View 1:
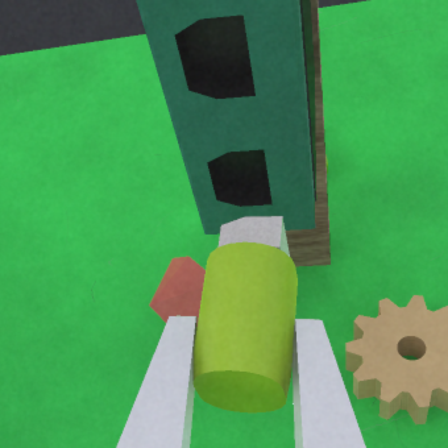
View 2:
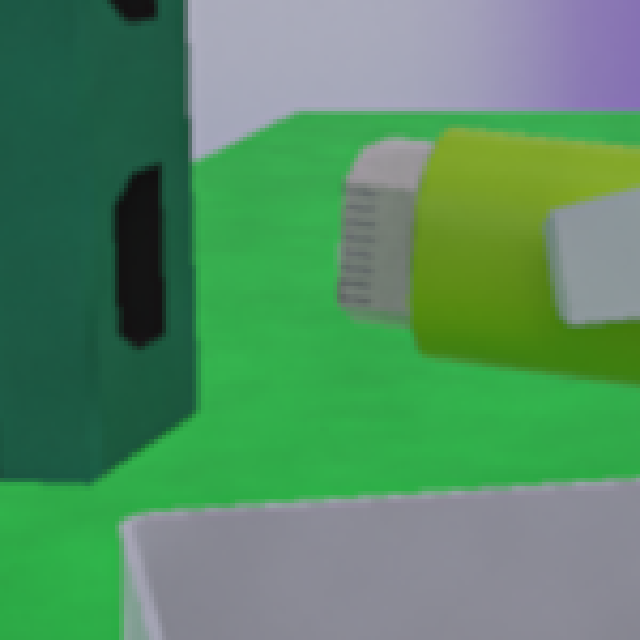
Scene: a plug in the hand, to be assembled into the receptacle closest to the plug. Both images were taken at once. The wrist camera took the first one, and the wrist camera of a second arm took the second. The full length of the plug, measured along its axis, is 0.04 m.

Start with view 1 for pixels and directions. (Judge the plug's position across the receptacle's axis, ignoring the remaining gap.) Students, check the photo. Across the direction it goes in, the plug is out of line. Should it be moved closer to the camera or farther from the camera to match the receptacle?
Farther
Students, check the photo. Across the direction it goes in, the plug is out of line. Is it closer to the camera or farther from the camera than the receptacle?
Closer
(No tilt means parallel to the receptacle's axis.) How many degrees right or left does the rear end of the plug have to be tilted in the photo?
2° right.
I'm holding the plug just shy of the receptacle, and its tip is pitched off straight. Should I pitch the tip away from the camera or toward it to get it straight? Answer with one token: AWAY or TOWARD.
AWAY
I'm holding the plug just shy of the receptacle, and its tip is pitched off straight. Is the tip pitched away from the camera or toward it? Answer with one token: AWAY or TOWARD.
TOWARD
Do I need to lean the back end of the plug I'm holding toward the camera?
Yes.
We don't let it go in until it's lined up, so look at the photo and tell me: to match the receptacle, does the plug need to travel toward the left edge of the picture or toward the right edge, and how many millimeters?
Toward the left edge, 5.3 mm
